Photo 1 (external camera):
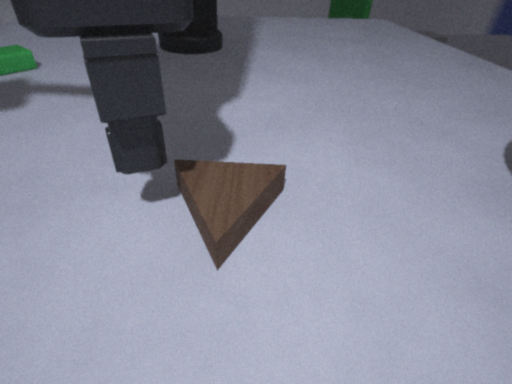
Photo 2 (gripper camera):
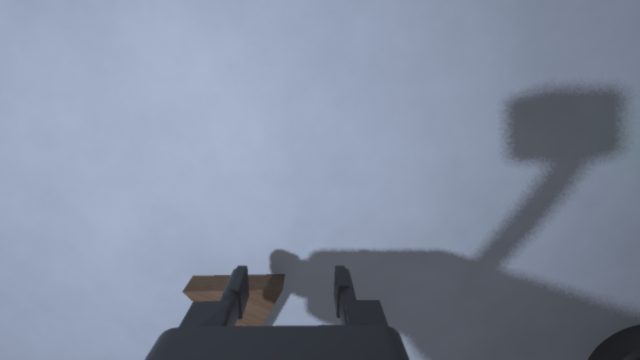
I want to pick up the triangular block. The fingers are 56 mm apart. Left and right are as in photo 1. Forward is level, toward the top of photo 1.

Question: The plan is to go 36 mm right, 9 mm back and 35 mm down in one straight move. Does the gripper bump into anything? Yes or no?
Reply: Yes
